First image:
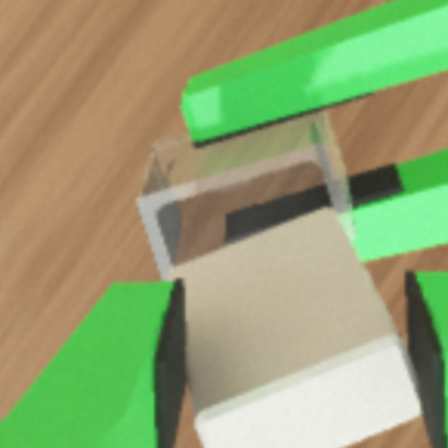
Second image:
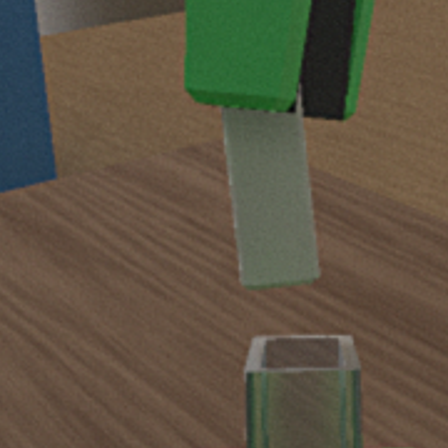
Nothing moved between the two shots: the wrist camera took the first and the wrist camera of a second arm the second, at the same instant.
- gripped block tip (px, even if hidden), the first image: (261, 268)
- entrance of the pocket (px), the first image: (246, 218)
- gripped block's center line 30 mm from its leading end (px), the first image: (311, 410)
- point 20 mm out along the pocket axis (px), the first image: (243, 287)
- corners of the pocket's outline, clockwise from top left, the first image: (152, 207), (318, 158), (341, 229), (176, 278)
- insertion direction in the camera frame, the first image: [0.02, -0.13, 0.99]
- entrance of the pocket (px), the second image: (302, 351)
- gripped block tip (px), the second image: (278, 267)
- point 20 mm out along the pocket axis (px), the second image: (298, 181)
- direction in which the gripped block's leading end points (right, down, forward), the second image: [0.11, 0.99, 0.12]
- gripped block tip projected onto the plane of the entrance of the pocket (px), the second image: (280, 353)
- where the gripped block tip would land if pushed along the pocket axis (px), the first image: (261, 235)
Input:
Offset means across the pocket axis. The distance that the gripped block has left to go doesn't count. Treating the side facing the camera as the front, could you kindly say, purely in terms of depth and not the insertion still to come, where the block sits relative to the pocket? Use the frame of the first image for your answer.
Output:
Behind it
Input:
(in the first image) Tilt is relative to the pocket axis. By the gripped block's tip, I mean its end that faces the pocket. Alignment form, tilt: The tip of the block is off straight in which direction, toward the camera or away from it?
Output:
The tip is off straight by 2° toward the camera.
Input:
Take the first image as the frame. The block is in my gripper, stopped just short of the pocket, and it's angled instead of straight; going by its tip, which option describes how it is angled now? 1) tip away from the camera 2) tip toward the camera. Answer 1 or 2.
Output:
2
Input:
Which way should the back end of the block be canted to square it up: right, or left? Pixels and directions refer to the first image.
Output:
It should be canted left.
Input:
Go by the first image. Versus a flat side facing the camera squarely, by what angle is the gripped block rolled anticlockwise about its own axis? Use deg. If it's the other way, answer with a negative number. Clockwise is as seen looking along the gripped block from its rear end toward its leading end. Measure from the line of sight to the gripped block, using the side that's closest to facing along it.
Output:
1
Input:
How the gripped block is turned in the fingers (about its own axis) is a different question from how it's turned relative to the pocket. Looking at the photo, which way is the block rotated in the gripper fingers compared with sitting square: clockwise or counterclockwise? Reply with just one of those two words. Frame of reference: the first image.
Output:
counterclockwise
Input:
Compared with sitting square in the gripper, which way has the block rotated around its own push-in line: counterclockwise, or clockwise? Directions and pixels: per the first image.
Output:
It has rotated counterclockwise, by 17 degrees.
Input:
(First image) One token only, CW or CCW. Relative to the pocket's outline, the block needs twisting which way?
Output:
CW
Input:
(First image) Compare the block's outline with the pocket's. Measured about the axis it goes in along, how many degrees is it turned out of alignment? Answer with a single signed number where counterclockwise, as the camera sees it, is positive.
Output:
+2 degrees
